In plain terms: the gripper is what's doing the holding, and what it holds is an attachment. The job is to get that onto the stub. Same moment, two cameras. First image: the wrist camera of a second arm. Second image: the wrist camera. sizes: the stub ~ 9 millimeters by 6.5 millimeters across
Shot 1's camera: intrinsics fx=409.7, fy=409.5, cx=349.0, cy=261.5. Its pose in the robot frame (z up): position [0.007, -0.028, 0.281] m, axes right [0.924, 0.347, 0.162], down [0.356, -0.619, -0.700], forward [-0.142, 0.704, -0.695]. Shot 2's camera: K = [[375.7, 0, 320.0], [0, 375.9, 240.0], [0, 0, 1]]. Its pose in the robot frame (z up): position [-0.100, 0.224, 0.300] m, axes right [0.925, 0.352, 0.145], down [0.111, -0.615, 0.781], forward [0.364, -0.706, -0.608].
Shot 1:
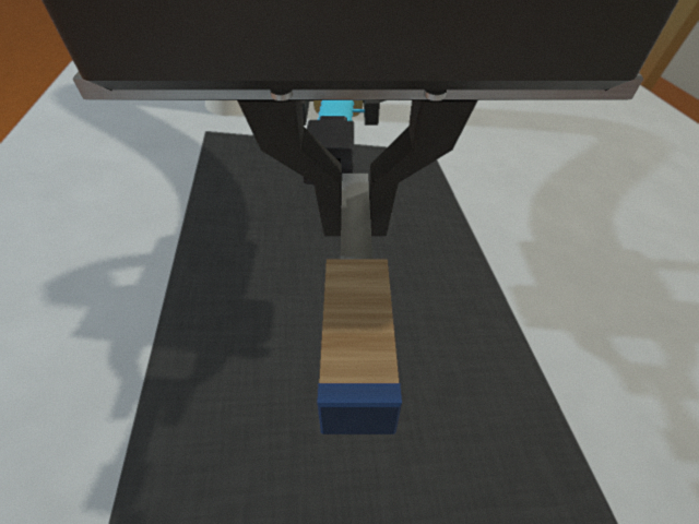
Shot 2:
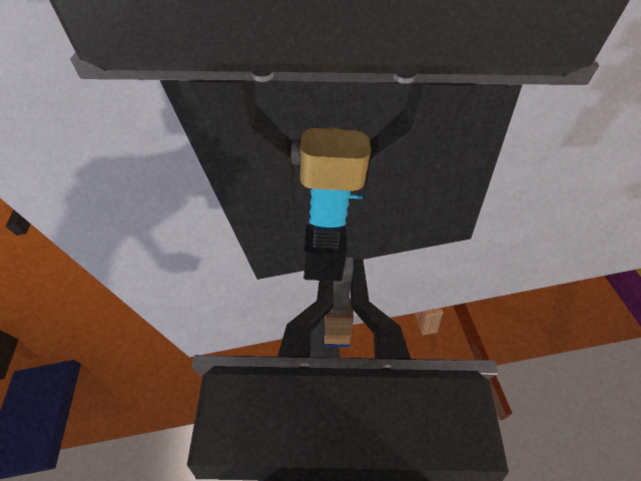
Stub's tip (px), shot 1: (355, 181)
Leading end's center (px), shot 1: (326, 167)
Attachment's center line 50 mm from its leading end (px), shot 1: (336, 107)
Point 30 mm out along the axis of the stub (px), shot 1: (354, 139)
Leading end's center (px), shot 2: (323, 267)
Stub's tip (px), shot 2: (343, 262)
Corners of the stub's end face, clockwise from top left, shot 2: (334, 257), (352, 257), (353, 268), (334, 268)
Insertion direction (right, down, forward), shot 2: [0.00, 0.61, 0.79]
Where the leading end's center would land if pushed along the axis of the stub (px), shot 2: (322, 269)
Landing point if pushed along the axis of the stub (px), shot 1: (326, 171)
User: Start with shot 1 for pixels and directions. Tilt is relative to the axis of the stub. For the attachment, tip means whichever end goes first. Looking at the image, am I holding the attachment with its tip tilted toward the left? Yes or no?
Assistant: Yes
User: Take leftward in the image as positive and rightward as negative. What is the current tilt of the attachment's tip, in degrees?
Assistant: 3°
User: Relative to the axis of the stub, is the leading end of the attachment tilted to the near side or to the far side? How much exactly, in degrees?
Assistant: Near side, 1°
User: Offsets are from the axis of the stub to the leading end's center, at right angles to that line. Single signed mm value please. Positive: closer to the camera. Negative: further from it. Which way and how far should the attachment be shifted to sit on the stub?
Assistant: -3.9
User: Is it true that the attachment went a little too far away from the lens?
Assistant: No
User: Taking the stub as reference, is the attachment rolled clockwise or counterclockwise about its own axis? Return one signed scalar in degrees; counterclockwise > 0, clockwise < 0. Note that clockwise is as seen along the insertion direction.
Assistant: 0
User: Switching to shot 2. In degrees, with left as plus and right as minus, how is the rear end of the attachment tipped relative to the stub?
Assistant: -3°
